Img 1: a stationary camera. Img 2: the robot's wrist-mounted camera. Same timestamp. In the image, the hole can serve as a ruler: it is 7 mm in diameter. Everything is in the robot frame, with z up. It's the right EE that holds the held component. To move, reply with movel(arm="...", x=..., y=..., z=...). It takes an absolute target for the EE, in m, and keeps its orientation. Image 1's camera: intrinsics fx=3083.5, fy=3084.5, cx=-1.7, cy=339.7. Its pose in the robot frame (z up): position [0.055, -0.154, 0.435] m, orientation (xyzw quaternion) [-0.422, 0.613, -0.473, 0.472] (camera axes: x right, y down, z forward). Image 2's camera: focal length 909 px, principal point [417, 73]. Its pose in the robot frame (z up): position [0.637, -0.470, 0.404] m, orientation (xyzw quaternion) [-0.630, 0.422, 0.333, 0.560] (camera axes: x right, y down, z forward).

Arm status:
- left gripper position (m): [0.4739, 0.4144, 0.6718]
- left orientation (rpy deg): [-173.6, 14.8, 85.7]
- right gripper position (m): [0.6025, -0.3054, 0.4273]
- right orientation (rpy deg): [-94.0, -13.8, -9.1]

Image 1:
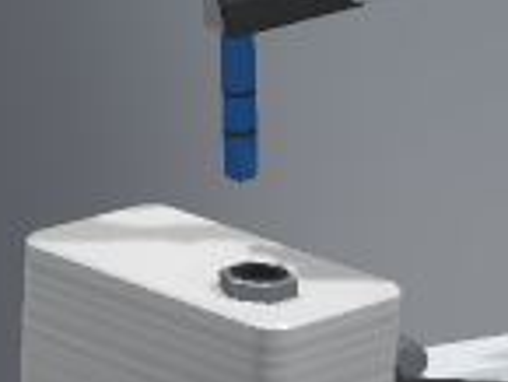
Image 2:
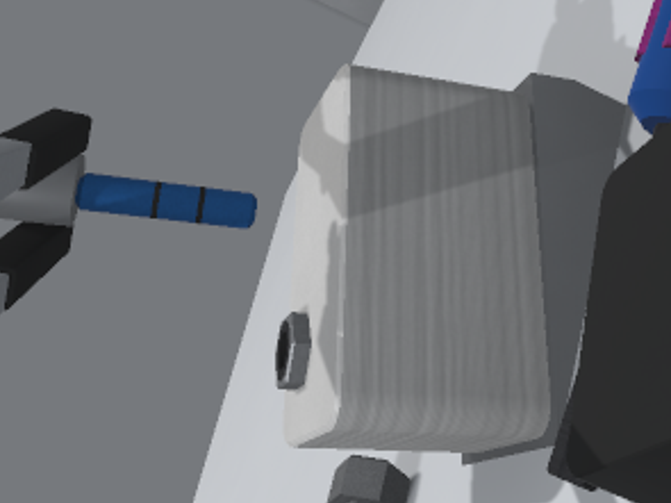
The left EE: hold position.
movel(arm="left", x=0.4739, y=0.4144, z=0.6718)
